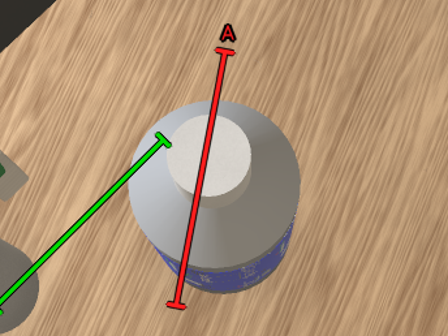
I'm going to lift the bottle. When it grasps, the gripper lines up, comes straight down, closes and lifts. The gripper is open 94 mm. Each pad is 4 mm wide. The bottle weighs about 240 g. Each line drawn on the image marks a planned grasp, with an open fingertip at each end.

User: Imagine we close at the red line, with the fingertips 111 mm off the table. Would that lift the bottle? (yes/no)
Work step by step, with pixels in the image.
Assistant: Open fingertips: (176, 305) and (225, 51)
Way in: clear.
The fingers overlap it by 21 mm from their tips.
Width at the pads: 27 mm
Once gripped, the pads press on it about 5° from head-on.
Weight: about 240 g
Center of mass: (218, 203), 3 mm horizontally from the middle of where it's gripped
The pads can hold that.
Answer: yes
